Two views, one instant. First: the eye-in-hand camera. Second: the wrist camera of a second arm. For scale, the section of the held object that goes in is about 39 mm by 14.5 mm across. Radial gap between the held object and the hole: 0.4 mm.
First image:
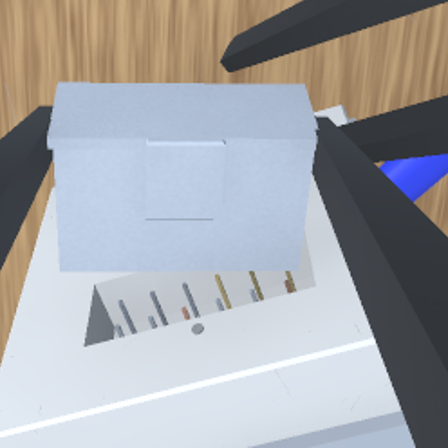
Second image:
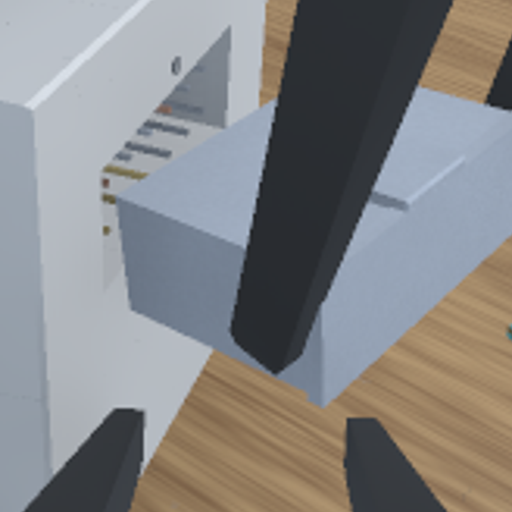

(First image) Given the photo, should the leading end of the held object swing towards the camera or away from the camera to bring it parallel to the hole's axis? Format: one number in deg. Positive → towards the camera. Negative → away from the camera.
11

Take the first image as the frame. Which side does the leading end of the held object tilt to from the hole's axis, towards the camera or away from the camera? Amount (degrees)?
Away, 11°

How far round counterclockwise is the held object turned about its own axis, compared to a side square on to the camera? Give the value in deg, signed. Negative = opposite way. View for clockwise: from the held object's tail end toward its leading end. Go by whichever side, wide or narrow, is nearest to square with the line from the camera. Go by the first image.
3

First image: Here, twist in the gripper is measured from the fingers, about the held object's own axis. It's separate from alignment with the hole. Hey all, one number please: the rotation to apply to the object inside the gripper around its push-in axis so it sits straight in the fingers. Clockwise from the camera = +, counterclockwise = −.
3°

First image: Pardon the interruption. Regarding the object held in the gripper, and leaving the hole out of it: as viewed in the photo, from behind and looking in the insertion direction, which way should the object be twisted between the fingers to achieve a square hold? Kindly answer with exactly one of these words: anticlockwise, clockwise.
clockwise

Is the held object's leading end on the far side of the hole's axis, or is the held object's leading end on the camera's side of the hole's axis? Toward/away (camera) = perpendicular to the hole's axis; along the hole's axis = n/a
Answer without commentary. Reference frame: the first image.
Far side

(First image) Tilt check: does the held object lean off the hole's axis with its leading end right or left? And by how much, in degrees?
Left, 18°

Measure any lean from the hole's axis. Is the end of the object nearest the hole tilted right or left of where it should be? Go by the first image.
left
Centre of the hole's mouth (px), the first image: x=197, y=285
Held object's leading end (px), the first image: x=178, y=241
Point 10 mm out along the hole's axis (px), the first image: x=179, y=239
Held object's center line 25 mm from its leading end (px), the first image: x=183, y=120
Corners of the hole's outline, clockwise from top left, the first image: x=94, y=284, x=303, y=227, x=316, y=286, x=83, y=347
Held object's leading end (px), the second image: x=236, y=178
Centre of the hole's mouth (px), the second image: x=172, y=147
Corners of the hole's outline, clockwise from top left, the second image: x=231, y=22, x=226, y=129, x=103, y=293, x=101, y=170
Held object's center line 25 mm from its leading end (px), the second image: x=417, y=243
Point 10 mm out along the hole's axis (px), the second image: x=253, y=165
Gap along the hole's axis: 7.7 mm
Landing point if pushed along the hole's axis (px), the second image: x=175, y=164
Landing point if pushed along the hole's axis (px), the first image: x=192, y=275

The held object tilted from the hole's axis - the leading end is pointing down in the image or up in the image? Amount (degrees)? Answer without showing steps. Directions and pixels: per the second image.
Up, 6°

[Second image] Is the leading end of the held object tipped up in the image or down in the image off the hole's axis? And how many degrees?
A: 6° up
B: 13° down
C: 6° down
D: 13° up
A
